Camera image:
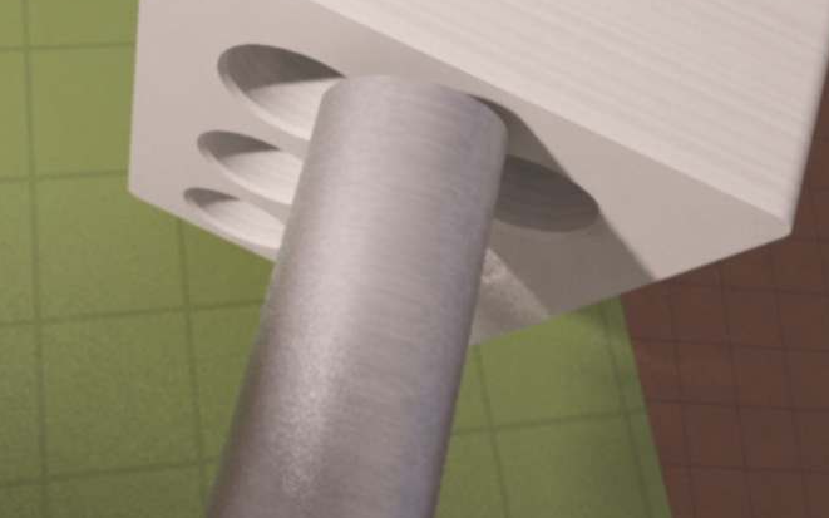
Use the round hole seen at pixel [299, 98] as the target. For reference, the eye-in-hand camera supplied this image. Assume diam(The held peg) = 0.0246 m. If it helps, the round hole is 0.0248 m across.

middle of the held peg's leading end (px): [411, 123]
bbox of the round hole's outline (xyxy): [223, 48, 377, 143]
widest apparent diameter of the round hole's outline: 166 px
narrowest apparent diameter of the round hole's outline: 71 px
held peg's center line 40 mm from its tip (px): [339, 429]
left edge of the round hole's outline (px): [223, 66]
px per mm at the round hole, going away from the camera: 2.9
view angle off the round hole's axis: 64.8°
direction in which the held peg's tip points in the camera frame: [0.28, -0.89, 0.36]
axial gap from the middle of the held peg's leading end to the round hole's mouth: 4.1 mm
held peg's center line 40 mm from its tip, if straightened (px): [294, 412]
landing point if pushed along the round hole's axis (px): [422, 98]
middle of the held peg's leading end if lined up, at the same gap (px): [288, 121]
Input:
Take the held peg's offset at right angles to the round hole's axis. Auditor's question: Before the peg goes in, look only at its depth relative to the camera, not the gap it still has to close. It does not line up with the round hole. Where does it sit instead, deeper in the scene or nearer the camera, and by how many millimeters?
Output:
Nearer the camera, 15.1 mm
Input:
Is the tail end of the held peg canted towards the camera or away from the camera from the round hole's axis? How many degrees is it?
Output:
towards, 0.1°
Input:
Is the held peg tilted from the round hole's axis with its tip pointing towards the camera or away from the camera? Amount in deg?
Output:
away, 0.1°
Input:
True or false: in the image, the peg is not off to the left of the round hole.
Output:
True
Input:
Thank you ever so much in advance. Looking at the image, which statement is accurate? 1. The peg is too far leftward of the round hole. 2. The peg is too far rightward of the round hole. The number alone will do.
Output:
2
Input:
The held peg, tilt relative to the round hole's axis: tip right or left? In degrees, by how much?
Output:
left, 7.7°
